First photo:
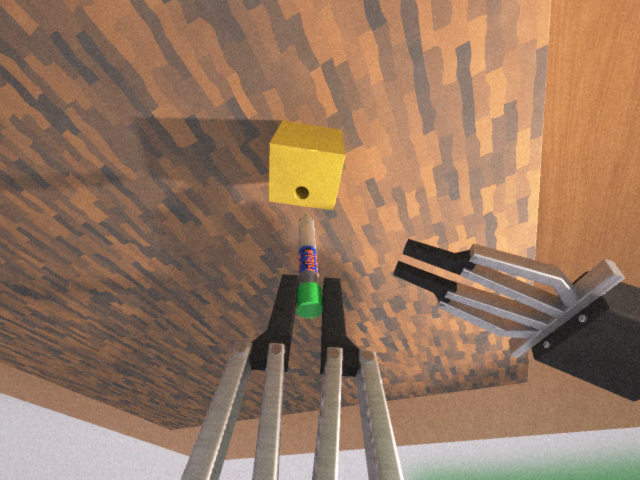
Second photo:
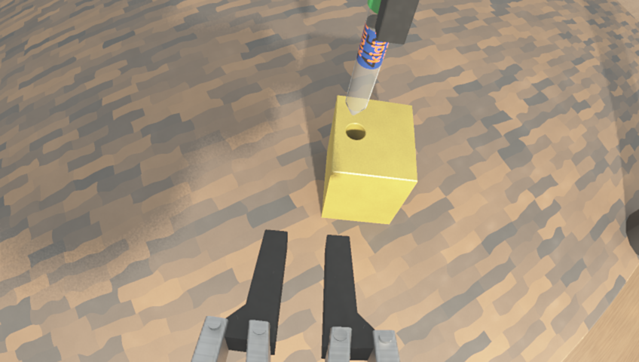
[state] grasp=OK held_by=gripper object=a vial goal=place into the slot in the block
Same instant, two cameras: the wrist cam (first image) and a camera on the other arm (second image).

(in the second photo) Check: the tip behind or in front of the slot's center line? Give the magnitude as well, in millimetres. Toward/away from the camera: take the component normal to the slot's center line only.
In front, 7 mm
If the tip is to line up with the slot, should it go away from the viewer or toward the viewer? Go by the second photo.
Away
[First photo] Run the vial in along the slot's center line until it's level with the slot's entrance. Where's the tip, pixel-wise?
(308, 199)
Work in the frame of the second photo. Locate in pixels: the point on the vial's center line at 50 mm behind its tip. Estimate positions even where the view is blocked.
(370, 54)
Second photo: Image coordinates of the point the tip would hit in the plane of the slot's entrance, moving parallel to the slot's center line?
(346, 138)
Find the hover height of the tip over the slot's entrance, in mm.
26 mm
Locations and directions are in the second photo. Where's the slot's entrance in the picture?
(355, 131)
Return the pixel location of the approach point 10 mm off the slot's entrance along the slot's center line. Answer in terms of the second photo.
(358, 122)
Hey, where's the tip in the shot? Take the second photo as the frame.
(353, 112)
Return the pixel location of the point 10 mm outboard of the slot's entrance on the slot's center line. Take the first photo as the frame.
(300, 198)
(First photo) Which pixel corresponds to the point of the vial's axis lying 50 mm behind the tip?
(307, 255)
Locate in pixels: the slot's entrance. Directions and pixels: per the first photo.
(301, 193)
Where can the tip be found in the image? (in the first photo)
(305, 215)
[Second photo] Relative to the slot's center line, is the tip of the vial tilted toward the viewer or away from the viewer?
Away
